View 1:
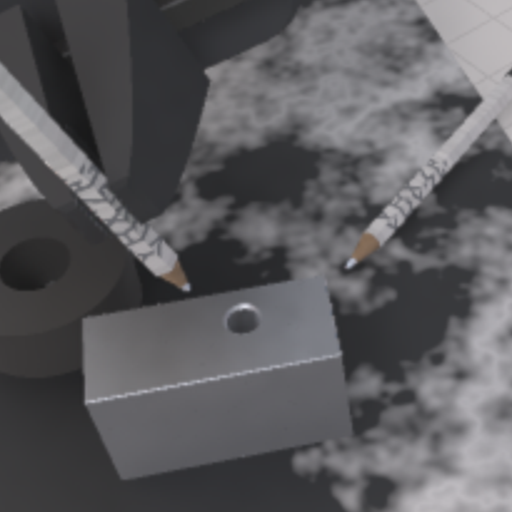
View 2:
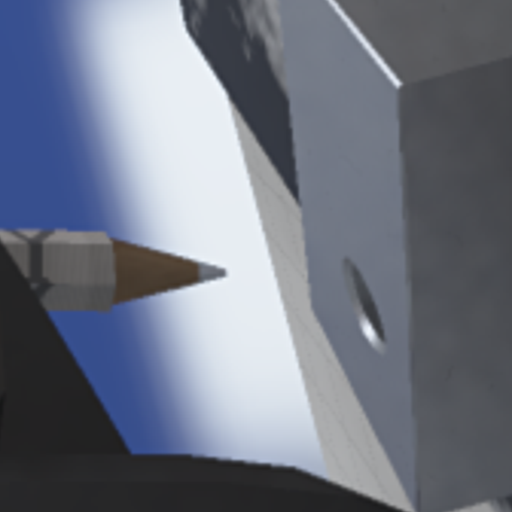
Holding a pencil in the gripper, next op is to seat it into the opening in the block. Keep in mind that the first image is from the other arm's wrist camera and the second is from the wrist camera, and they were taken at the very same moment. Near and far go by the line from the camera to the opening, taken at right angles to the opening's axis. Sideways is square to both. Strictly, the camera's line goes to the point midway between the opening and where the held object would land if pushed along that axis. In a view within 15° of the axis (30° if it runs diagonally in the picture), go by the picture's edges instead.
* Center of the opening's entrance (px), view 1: x=242, y=319
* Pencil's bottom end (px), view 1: x=189, y=289
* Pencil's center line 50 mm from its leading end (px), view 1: x=73, y=167
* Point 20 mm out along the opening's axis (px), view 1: x=229, y=267
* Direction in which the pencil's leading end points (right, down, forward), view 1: [0.32, 0.47, 0.83]
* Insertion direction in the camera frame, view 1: [0.04, 0.61, 0.79]
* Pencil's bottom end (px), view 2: x=226, y=272
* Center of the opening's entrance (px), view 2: x=363, y=304
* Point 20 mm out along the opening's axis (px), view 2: x=189, y=352
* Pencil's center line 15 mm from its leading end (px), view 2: x=85, y=270
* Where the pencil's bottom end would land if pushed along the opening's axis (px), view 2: x=358, y=236
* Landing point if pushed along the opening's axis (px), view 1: x=200, y=326
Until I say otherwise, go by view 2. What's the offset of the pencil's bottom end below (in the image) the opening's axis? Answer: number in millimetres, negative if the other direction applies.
-6.2
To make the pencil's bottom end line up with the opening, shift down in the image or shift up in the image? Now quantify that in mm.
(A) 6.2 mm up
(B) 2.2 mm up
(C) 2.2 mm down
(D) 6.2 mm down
D
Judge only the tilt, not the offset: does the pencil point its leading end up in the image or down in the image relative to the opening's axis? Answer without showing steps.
Down
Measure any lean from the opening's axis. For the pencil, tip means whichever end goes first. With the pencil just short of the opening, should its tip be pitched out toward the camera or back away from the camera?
Out toward the camera
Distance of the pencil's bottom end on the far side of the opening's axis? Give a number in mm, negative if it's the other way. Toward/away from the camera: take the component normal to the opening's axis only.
-8.7
